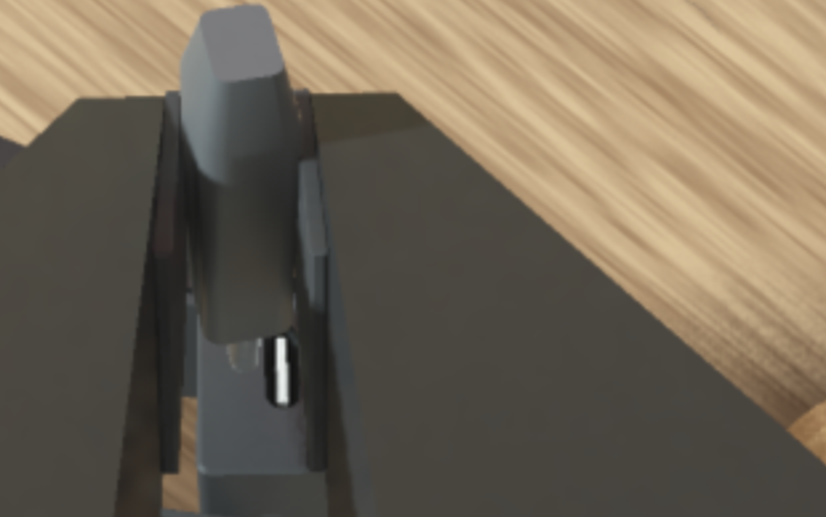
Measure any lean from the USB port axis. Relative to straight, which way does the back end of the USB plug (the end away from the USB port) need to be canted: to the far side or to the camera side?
Far side

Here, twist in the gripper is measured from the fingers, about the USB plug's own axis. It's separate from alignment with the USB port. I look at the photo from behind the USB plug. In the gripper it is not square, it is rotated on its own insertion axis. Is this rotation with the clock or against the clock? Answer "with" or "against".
against

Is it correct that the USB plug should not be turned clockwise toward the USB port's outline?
No

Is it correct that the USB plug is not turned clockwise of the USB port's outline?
Yes

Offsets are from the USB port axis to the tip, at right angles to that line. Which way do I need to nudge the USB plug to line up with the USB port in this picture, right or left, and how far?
Right, 4.0 mm

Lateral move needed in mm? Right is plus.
4.0 mm

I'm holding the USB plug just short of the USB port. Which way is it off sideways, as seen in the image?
Left.
